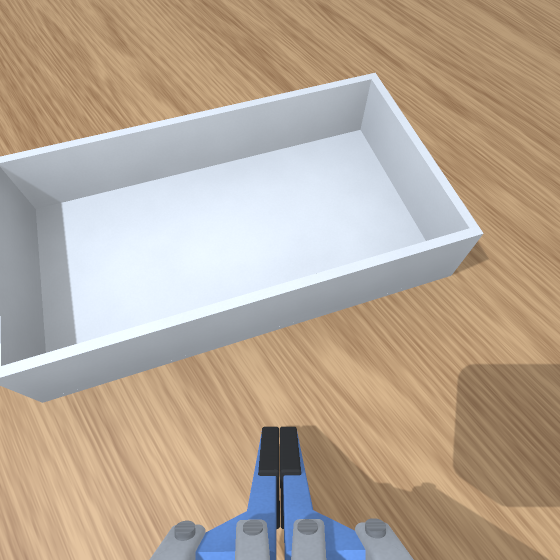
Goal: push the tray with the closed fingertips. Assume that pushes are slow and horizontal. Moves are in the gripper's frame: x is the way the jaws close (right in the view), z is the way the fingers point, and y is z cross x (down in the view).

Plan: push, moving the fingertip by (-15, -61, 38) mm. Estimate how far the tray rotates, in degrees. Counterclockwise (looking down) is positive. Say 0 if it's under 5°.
0

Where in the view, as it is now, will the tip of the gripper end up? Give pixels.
(244, 273)
